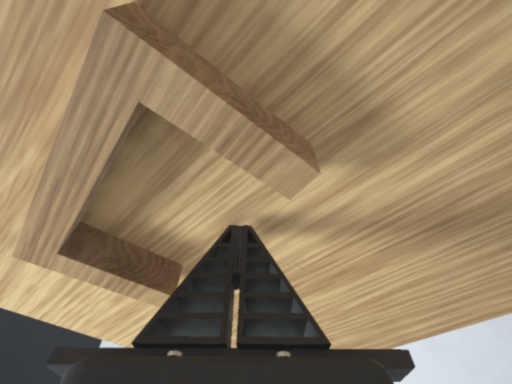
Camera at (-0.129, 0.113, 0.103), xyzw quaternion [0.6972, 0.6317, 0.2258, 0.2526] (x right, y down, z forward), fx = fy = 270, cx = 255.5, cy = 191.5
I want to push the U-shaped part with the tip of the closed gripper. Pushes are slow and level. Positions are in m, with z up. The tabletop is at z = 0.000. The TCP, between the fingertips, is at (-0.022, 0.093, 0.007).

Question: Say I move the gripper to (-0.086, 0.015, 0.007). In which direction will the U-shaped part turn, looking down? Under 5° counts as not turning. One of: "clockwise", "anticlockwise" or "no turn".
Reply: no turn

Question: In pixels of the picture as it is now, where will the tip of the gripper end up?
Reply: (26, 140)

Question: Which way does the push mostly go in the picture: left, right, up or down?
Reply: left

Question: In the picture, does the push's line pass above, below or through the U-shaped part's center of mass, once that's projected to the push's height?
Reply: Through it
